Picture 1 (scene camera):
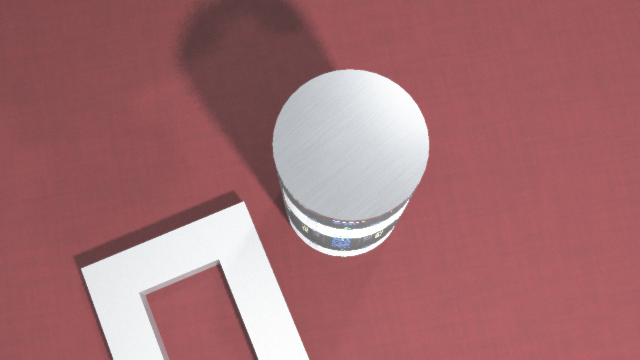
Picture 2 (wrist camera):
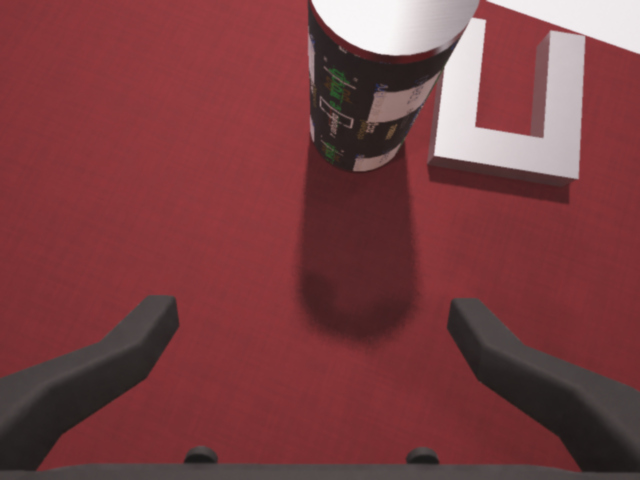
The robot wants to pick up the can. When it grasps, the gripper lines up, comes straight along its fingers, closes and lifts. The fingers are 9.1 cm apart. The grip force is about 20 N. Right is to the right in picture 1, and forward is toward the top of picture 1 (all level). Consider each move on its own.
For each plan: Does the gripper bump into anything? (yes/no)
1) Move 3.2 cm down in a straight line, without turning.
no
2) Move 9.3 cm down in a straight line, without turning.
no
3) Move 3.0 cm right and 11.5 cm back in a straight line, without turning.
no
